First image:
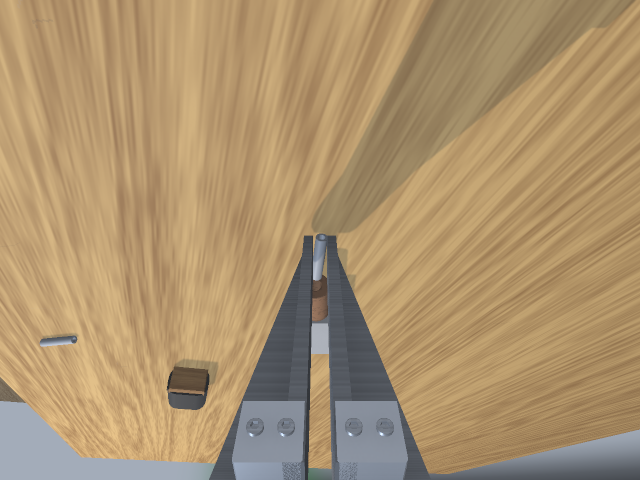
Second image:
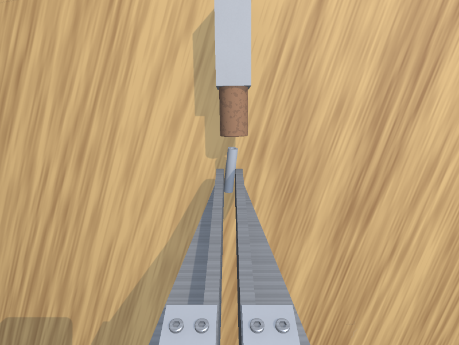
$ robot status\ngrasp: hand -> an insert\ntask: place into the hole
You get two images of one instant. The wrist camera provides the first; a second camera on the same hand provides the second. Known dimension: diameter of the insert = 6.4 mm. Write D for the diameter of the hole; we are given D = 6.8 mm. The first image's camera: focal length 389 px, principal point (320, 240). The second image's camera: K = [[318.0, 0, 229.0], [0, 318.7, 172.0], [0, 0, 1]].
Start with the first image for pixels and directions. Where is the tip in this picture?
(316, 276)
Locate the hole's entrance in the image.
(315, 285)
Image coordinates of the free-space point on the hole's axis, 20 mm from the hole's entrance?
(314, 266)
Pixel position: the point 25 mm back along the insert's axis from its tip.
(321, 243)
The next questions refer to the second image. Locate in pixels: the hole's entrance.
(233, 136)
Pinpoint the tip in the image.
(232, 148)
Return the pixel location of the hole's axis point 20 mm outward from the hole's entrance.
(234, 168)
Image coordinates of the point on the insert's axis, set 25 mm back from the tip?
(228, 185)
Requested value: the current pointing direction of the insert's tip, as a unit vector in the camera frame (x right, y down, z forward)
[0.11, -0.93, -0.35]
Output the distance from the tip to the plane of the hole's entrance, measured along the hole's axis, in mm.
7.7 mm
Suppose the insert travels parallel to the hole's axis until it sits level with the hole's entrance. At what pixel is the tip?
(232, 135)
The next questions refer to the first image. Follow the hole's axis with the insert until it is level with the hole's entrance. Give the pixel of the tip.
(316, 283)
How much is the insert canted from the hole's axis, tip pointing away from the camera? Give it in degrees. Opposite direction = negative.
-11
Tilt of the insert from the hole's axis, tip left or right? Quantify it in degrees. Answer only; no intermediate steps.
left, 7 degrees
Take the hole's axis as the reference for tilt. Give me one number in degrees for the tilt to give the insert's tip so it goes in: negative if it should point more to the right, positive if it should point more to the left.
-7°
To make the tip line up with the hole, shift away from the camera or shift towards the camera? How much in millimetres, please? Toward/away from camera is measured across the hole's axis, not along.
towards, 1.4 mm
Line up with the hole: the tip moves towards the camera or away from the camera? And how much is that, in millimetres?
towards, 1.4 mm
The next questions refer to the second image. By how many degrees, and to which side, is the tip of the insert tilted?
7° to the right
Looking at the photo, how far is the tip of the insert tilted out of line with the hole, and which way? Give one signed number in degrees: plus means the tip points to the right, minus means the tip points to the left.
7°
